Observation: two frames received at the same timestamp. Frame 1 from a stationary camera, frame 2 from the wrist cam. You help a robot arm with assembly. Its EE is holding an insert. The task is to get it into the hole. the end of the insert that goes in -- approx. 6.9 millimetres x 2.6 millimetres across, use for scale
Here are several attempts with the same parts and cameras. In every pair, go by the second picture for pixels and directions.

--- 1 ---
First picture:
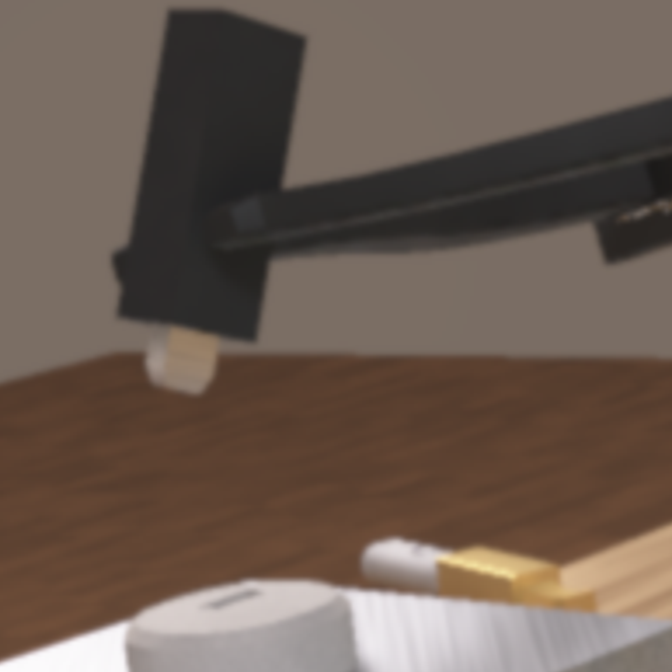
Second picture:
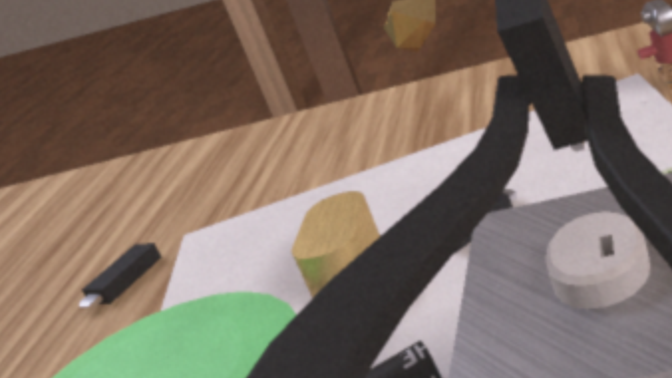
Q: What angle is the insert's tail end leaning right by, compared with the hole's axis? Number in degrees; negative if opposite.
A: -6
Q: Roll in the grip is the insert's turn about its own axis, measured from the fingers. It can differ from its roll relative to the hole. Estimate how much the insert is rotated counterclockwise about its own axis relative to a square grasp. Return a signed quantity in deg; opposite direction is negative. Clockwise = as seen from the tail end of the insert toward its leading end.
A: 5
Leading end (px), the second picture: (579, 141)
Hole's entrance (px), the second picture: (606, 245)
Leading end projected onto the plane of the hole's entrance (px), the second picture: (605, 234)

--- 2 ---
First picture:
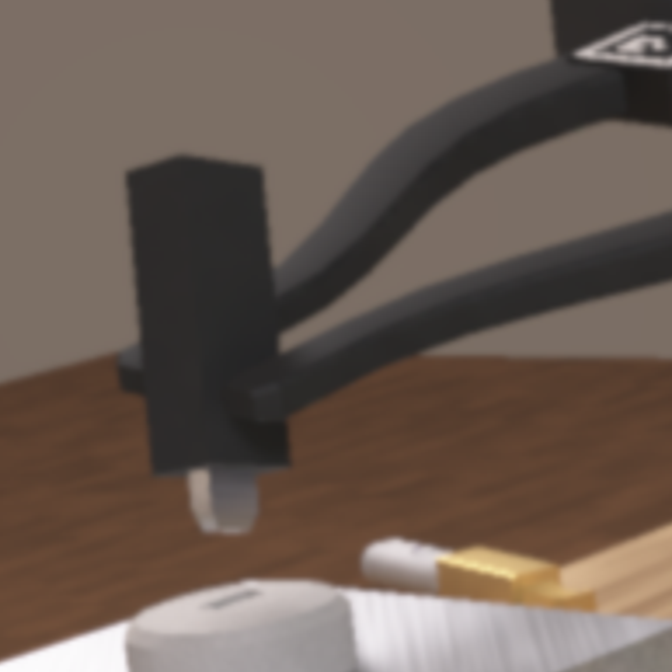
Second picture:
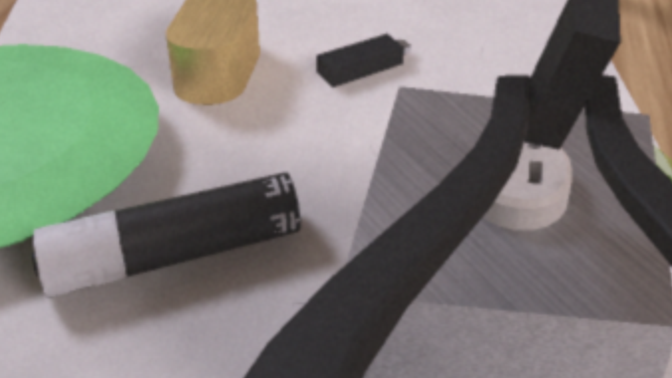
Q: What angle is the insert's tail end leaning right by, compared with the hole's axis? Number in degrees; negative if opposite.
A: 12
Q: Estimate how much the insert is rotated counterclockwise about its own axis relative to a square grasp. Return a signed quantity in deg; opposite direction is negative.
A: -1
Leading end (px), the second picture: (531, 138)
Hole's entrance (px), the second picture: (535, 172)
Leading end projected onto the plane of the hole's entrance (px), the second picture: (527, 167)

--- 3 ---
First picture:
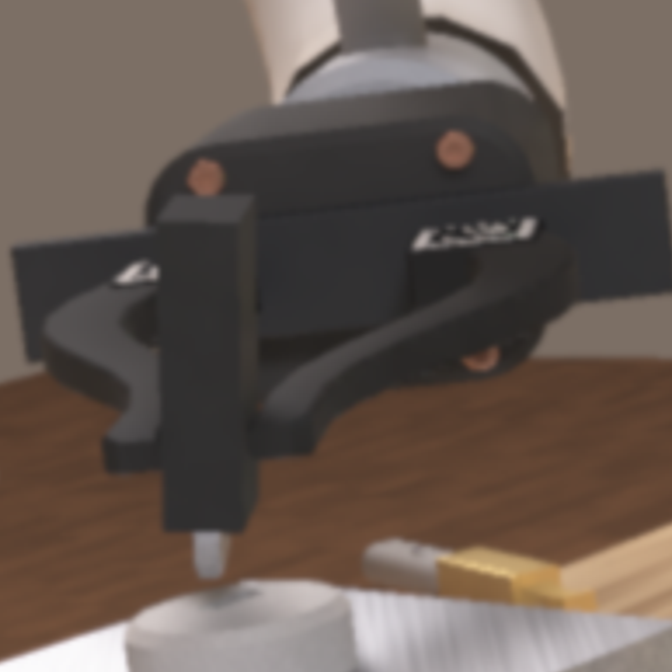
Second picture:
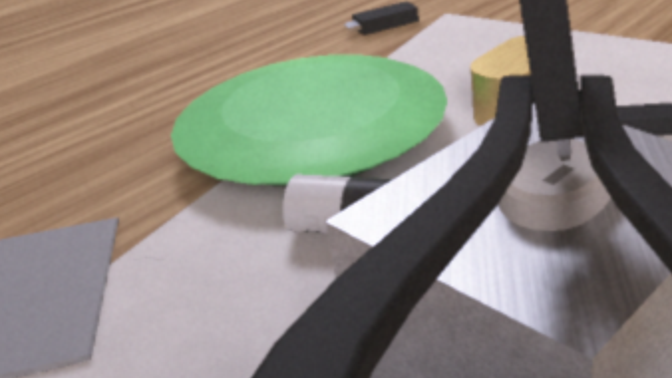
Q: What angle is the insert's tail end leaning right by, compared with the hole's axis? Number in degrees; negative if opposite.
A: -7
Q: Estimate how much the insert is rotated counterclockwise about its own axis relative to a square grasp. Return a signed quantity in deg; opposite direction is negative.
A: 0
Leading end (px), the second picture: (565, 155)
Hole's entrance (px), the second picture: (558, 174)
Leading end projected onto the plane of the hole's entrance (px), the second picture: (565, 170)
